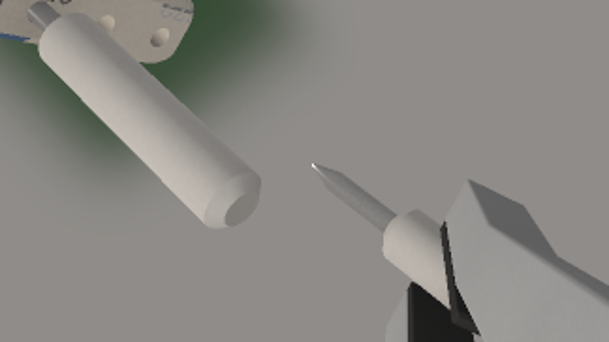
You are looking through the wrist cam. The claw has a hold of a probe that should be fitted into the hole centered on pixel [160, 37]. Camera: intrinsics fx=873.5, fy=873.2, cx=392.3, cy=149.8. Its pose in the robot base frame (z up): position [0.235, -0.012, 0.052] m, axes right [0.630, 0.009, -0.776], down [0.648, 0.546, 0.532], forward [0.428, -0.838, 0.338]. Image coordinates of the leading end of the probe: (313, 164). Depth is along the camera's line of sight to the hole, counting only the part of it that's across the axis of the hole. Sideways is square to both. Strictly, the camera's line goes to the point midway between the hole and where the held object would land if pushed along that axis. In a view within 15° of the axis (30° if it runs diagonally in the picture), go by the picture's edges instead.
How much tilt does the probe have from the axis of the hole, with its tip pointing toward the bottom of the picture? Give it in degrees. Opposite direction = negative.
3
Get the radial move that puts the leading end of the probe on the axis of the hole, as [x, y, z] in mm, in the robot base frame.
[-6.8, 6.0, -1.2]
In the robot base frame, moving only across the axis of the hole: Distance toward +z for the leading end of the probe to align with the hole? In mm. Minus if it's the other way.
-1.2
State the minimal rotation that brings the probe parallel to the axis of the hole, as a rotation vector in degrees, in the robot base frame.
[2, -5, -5]
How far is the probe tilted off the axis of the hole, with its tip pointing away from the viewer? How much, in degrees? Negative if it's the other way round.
7
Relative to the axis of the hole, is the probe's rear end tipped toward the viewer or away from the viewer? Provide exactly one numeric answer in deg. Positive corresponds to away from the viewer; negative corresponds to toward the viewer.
-7
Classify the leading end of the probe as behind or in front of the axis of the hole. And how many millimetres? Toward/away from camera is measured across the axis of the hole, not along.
9.1 mm behind
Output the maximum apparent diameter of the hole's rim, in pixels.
22
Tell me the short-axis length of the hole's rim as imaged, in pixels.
15
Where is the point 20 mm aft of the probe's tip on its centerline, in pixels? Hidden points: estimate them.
(387, 221)
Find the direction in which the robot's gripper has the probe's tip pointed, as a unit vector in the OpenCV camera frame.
[-0.71, -0.50, 0.50]
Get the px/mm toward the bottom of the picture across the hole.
5.1
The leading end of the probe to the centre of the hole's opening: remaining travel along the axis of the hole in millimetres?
39.3 mm
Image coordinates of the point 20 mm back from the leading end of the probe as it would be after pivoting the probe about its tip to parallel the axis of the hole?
(387, 231)
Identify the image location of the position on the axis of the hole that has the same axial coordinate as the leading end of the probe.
(290, 155)
